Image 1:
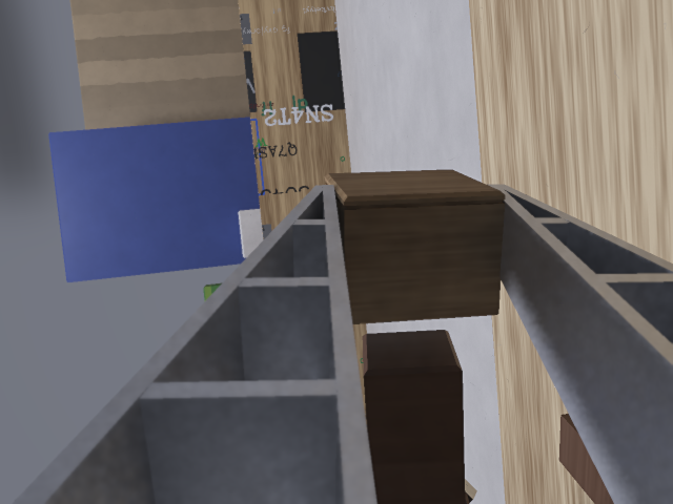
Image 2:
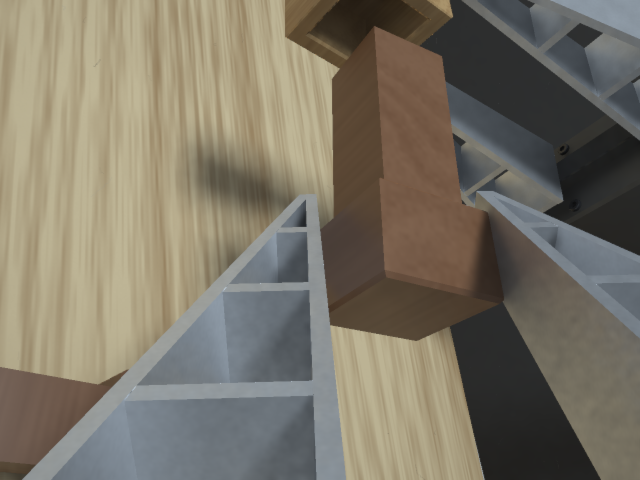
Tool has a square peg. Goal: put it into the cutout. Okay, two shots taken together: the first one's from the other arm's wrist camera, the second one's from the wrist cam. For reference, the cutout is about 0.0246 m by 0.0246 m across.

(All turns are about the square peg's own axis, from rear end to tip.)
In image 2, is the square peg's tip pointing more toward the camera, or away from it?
Away

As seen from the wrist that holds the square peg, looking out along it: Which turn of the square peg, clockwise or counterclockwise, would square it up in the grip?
Counterclockwise

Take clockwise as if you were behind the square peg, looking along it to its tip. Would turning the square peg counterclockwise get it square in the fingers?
Yes

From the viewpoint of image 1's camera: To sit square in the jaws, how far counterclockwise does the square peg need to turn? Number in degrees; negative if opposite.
-28

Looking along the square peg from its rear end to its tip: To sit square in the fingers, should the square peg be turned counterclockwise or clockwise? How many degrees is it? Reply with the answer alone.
Counterclockwise, 28°
